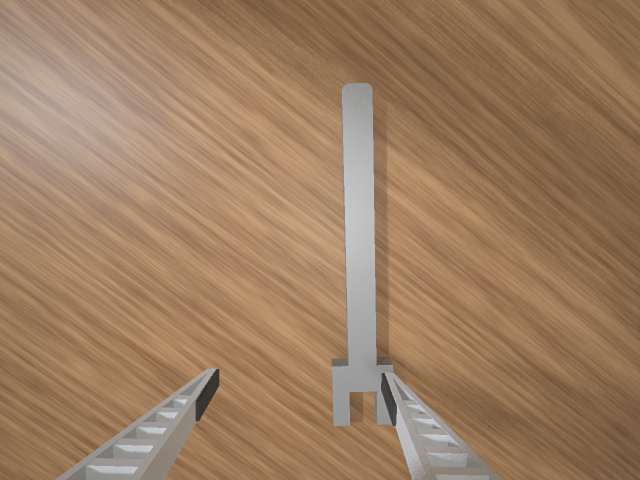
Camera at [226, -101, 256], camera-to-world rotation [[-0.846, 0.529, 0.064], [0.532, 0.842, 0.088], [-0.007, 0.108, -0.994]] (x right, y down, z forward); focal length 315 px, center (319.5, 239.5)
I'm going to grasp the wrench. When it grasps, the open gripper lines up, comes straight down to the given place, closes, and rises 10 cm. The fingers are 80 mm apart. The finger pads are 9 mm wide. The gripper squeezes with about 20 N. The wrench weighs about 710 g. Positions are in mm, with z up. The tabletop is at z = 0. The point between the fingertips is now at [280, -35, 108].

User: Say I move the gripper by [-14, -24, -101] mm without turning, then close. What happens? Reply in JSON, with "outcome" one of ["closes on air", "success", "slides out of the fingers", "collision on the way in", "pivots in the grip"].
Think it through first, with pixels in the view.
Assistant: Open fingertips: [258, 276] and [357, 278]
Their height above the table: 7 mm
Way in: a finger hits the wrench at [360, 275].
Answer: {"outcome": "collision on the way in"}
